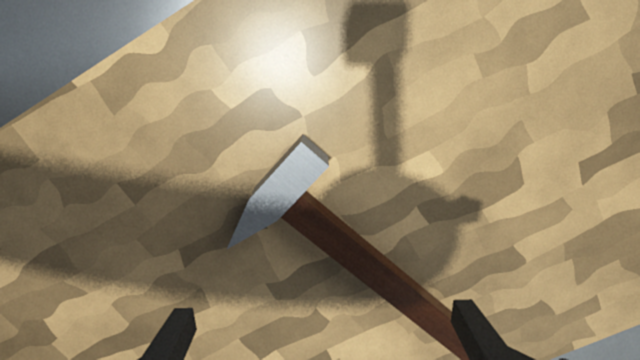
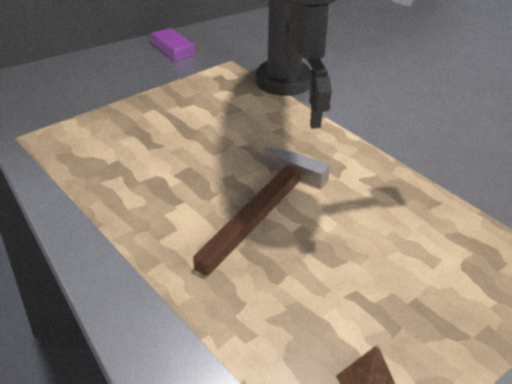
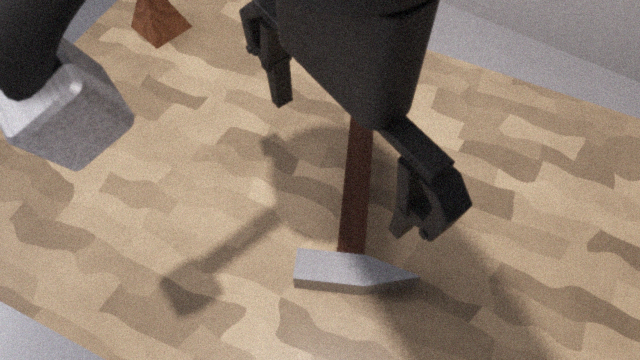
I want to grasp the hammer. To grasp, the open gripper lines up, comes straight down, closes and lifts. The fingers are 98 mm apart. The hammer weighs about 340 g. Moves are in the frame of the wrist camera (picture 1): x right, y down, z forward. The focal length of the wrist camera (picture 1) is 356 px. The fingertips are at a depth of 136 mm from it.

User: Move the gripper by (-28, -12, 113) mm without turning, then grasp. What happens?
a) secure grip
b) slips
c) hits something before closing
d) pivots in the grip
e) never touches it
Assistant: c

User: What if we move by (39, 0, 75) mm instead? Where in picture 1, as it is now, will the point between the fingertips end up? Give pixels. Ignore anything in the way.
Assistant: (387, 267)

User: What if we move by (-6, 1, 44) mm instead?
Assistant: (310, 283)
